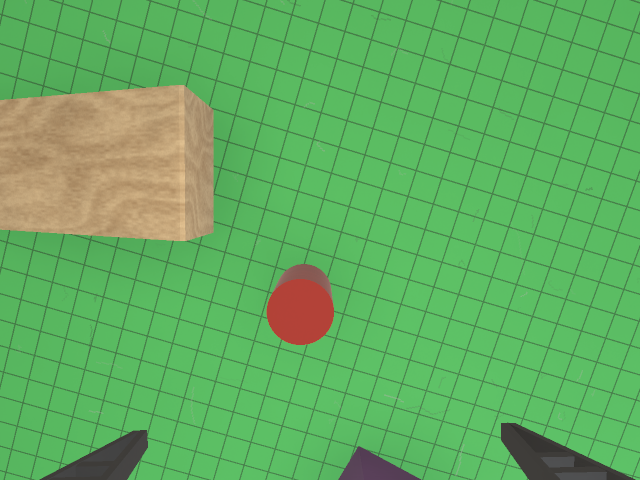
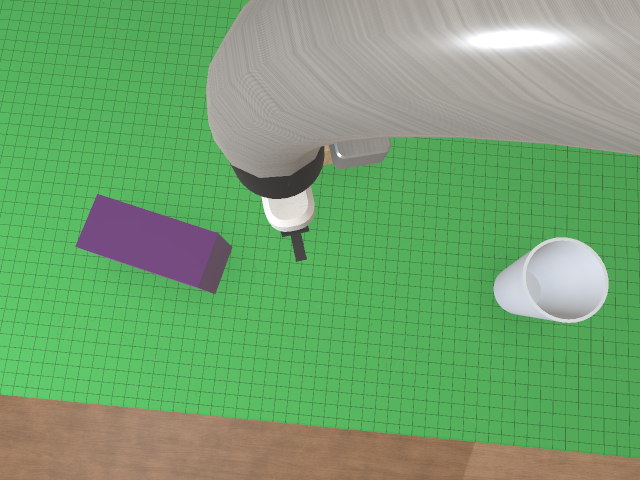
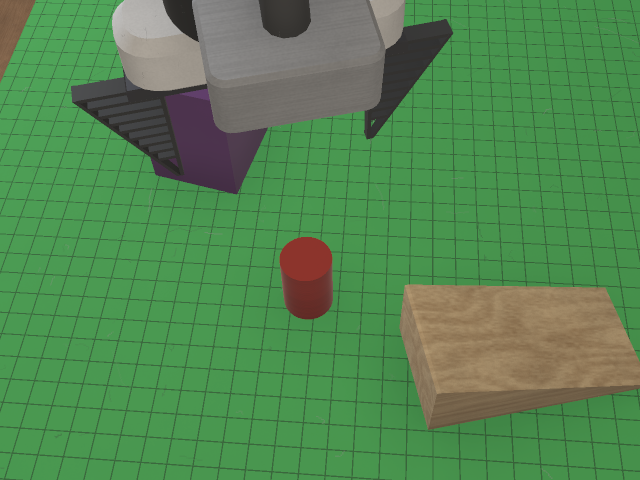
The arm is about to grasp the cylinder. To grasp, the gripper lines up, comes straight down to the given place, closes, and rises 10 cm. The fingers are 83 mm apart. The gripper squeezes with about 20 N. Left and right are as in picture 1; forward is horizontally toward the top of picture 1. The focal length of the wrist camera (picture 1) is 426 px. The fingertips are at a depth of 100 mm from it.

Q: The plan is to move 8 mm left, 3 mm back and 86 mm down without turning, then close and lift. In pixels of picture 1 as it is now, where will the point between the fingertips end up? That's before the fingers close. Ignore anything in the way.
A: (304, 333)

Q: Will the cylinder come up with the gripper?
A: No.

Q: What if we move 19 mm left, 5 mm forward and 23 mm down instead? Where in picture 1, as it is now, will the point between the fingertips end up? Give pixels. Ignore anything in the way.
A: (255, 375)

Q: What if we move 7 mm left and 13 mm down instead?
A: (298, 408)
